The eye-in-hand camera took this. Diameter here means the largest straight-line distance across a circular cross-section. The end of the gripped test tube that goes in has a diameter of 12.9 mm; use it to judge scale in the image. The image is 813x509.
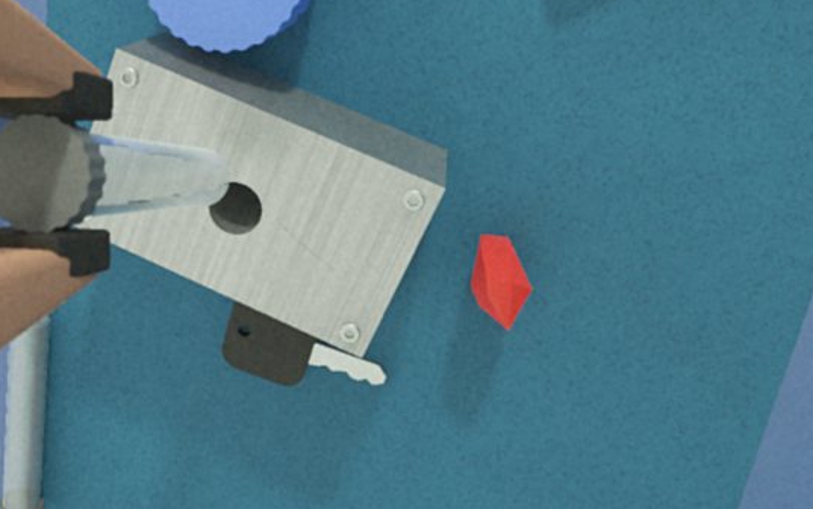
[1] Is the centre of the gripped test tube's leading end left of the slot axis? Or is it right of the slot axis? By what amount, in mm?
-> Left, 1.4 mm

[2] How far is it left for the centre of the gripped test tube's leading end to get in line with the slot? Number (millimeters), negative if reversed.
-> -1.4

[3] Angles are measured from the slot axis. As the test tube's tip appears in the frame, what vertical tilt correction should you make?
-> Tip tilted up

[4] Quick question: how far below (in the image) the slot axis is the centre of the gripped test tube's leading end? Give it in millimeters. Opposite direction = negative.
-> -14.9

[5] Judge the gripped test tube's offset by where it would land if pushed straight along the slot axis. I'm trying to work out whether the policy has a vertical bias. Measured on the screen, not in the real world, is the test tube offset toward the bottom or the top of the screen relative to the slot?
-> Top

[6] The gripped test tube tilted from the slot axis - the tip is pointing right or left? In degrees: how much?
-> Right, 1 deg

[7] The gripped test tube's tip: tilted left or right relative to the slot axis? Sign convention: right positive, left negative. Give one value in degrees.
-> 1
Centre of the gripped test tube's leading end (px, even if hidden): (202, 177)
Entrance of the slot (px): (235, 208)
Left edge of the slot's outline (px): (208, 206)
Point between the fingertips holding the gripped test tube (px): (62, 174)
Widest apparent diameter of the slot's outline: 56 px
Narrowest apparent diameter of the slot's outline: 51 px
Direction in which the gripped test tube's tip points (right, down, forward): [0.27, -0.02, 0.96]
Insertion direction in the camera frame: [0.26, -0.29, 0.92]
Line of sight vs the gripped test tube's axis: 16 deg
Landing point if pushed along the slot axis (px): (230, 151)
